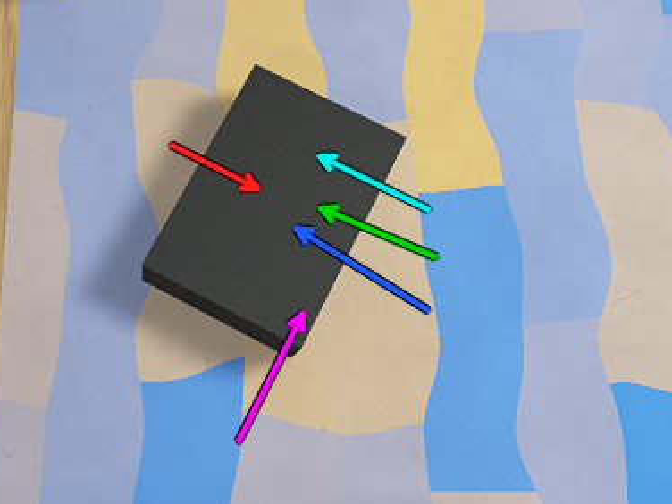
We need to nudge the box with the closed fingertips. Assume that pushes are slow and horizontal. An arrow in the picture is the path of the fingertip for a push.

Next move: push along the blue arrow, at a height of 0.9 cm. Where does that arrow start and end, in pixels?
From (427, 309) to (297, 229)

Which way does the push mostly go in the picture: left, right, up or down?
left

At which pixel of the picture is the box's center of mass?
(272, 209)

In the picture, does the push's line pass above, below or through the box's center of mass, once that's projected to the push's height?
Through it

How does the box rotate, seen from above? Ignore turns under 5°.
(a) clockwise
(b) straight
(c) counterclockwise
b
